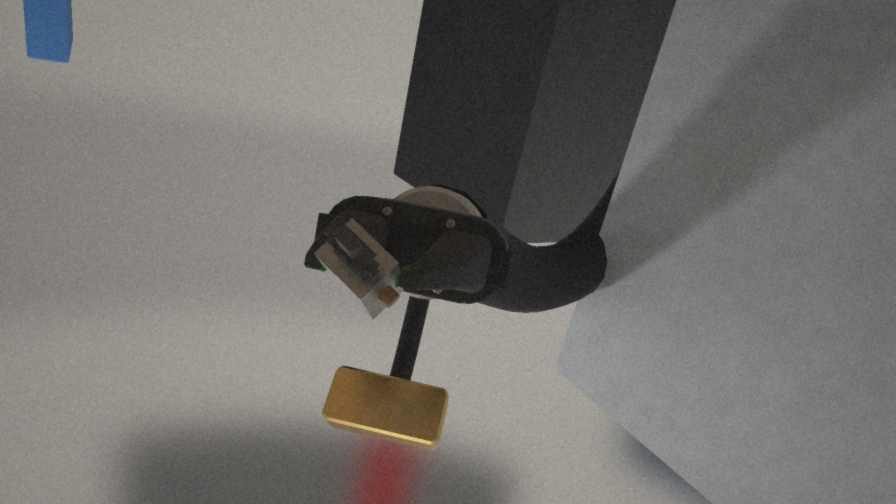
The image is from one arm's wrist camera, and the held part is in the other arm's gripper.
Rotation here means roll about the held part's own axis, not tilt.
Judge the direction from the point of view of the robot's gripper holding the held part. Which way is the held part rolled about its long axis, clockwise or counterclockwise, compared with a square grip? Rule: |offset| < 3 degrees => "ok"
counterclockwise
